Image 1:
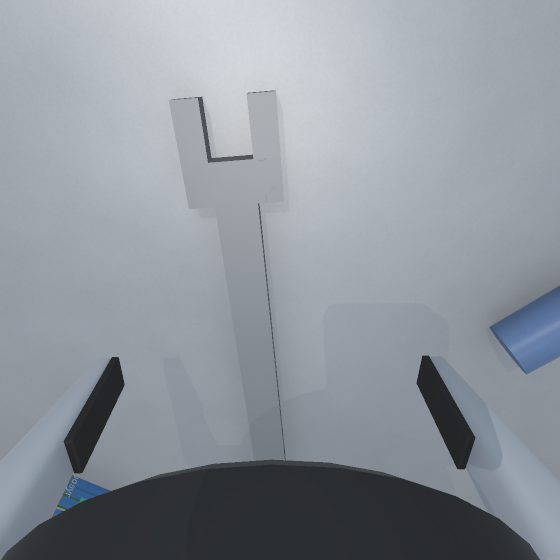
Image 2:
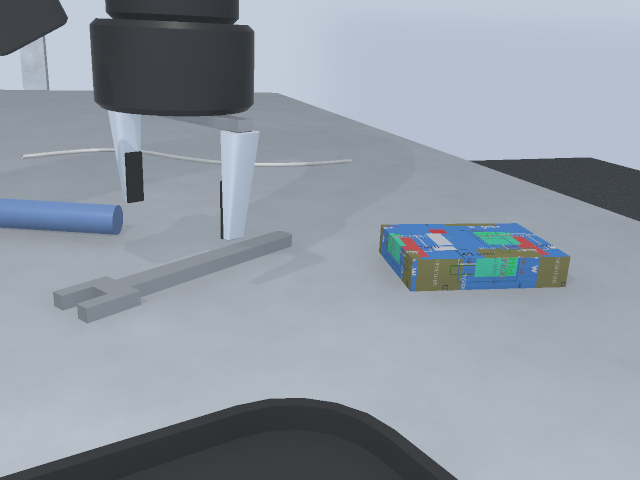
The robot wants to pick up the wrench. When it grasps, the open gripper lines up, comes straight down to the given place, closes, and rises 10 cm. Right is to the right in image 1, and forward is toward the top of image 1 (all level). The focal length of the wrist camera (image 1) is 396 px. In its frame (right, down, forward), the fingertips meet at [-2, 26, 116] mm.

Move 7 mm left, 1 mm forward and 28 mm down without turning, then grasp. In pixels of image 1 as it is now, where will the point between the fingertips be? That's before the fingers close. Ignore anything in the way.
[252, 317]

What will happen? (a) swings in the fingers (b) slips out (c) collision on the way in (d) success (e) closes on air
d

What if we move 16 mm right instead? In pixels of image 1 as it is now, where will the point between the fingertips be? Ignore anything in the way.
[324, 369]

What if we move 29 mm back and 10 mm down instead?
[272, 416]

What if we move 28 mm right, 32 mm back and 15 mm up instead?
[367, 486]

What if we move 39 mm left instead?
[139, 371]
